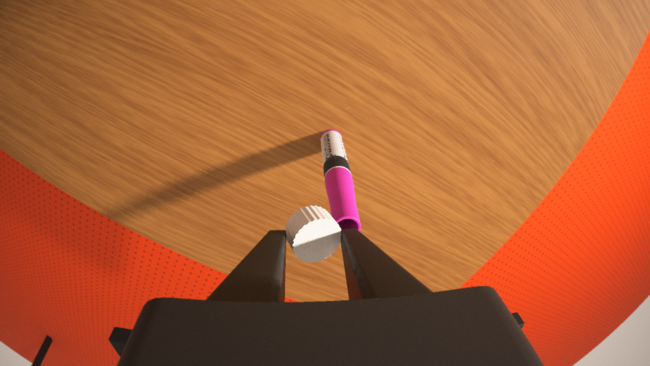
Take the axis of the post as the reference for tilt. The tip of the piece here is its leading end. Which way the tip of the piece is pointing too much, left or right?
It points too much to the left.

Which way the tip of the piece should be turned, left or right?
It should be turned to the right.

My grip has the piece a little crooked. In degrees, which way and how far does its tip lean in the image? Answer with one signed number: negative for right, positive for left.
21°

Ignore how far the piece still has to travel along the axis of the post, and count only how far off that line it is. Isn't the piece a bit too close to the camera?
Yes

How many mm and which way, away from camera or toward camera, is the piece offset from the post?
13.9 mm toward the camera.

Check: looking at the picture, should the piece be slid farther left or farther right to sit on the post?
Farther right
